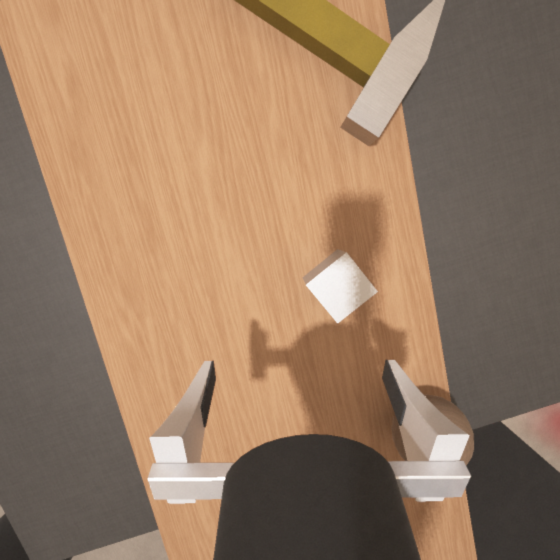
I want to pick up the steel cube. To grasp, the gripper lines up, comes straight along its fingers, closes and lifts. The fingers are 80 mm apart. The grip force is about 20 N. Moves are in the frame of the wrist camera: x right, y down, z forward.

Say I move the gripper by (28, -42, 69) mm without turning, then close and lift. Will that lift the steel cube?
Yes
